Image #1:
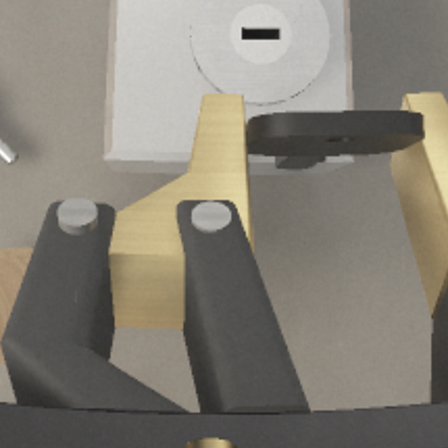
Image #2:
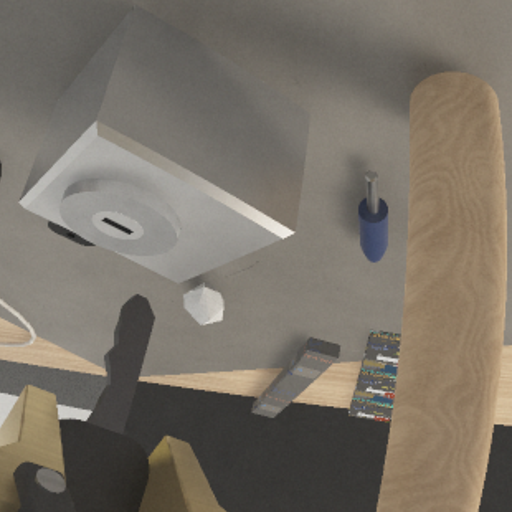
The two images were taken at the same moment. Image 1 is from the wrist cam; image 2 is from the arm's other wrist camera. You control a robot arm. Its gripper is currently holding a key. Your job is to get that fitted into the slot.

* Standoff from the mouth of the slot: 28.7 mm
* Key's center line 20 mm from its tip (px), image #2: (112, 394)
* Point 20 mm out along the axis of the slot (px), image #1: (272, 9)
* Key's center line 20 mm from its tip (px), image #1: (310, 151)
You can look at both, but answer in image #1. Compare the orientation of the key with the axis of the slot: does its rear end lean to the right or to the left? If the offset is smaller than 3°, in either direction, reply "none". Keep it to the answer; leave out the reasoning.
none
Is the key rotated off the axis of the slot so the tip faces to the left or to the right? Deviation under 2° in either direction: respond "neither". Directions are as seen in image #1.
neither
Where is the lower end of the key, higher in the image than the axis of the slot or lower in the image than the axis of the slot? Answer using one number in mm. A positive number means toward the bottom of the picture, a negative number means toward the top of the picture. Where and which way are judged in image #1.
31.8
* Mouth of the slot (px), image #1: (261, 33)
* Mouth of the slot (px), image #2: (117, 225)
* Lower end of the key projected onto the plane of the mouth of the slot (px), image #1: (274, 175)
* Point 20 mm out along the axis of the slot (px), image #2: (95, 296)
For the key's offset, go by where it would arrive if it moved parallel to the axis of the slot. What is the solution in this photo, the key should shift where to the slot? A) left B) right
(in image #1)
A
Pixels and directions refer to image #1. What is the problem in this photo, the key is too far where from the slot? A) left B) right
B
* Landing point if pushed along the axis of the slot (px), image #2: (172, 175)
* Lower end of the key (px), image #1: (294, 163)
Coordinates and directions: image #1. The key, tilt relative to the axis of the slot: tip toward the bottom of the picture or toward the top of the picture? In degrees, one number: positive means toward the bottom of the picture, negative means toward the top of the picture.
1
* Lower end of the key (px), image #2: (139, 297)
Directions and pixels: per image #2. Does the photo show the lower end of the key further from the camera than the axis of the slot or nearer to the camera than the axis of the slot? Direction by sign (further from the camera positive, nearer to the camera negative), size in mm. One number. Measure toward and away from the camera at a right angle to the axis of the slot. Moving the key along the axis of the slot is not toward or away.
-30.5
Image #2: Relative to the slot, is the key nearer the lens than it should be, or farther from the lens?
Nearer
